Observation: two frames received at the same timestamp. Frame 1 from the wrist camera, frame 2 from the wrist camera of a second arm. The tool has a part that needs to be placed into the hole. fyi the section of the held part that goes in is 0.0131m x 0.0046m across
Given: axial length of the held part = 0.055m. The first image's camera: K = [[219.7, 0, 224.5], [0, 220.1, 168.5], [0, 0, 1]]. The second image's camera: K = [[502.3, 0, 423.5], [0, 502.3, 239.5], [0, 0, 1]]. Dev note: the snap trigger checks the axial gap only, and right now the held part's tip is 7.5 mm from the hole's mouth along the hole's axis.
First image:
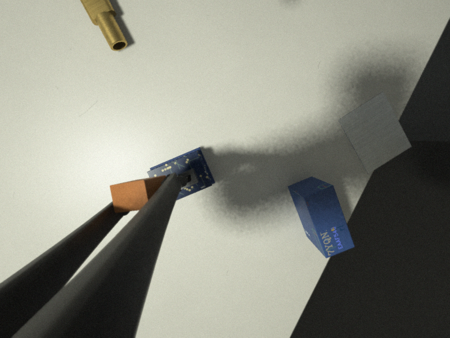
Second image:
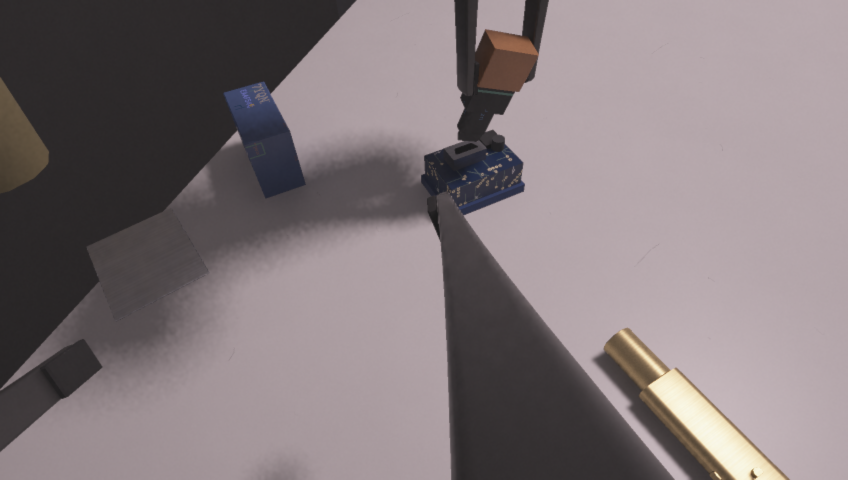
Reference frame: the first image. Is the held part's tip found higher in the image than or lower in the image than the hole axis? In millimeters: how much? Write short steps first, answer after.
Leading end at [181, 180], hole at [183, 180]
Gap along the axis ≈ 7.5 mm
Pushed straight in, it lands at [183, 178]
Its miss has a component of 2.0 px toward the top of the picture
Scale that way ≈ 1.26 px/mm
Offset = 2.0 / 1.26 = 1.6 mm
Answer: higher, 1.6 mm

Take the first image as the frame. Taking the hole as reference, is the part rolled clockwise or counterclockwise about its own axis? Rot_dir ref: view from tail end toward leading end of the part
clockwise

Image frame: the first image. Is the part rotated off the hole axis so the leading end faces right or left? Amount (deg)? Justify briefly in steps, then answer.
Leading end at [181, 180]
50 mm back along its center line: [136, 194]
If it were straight, that would be at [166, 199]
The difference has a component of 31.8 px left
At about 1.91 px/mm, that's 31.8 / 1.91 = 16.6 mm
Its tail end leans asin(16.6 / 50) = 19° that way, so its leading end points right
Answer: right, 19 degrees
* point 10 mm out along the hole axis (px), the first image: [181, 183]
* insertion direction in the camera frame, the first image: [-0.03, -0.14, 0.99]
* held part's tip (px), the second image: [466, 138]
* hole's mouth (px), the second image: [465, 148]
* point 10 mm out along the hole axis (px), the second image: [465, 132]
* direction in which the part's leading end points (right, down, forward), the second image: [-0.30, 0.61, 0.73]
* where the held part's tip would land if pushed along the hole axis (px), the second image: [466, 150]
